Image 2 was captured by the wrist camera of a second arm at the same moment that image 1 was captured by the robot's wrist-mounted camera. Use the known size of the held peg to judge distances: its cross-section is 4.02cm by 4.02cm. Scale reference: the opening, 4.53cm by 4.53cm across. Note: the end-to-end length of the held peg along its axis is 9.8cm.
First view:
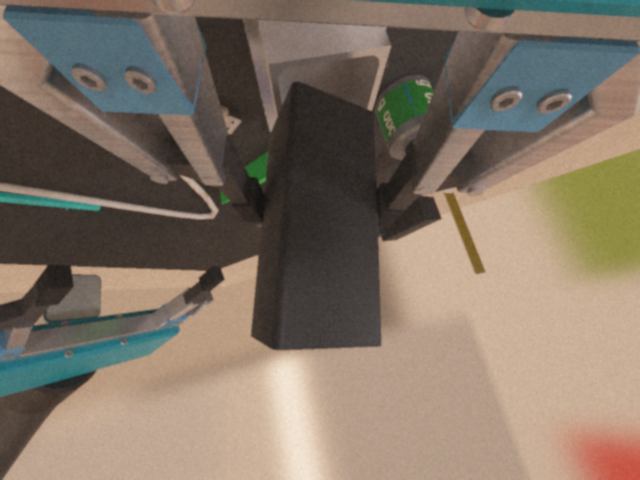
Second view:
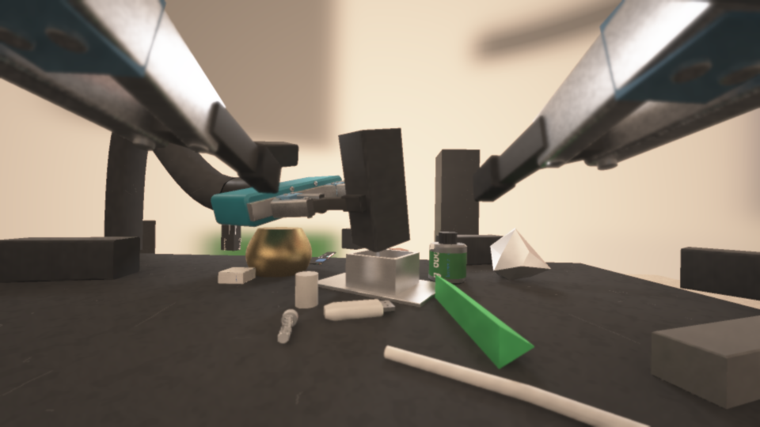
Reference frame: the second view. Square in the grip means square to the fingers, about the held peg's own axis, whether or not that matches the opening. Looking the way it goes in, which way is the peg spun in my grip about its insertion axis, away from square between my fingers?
Clockwise

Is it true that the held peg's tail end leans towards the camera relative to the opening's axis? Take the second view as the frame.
yes

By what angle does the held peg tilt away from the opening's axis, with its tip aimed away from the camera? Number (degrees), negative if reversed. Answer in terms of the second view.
13

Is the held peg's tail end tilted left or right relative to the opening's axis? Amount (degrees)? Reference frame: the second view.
7 deg left

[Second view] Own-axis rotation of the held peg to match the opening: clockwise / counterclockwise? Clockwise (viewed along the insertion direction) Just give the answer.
counterclockwise

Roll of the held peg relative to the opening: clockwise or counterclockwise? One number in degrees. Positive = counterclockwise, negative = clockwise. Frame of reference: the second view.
-23

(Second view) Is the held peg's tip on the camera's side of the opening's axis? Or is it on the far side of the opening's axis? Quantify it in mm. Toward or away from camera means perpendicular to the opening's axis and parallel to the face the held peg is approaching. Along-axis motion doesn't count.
6 mm to the camera's side

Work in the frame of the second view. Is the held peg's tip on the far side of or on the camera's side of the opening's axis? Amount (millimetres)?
6 mm to the camera's side
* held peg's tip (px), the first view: (318, 126)
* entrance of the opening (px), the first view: (327, 104)
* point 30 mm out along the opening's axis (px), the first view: (342, 155)
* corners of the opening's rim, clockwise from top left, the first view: (276, 69), (382, 53), (362, 127), (287, 141)
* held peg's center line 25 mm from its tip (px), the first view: (317, 172)
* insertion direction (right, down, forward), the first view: [-0.23, -0.94, 0.25]
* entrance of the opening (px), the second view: (384, 252)
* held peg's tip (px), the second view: (381, 241)
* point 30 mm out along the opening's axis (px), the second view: (384, 221)
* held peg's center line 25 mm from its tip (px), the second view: (378, 215)
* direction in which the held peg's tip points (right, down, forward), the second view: [0.10, 0.97, 0.23]
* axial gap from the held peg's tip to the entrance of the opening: 12 mm
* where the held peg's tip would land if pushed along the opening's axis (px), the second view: (380, 253)
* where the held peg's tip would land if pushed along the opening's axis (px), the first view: (313, 107)
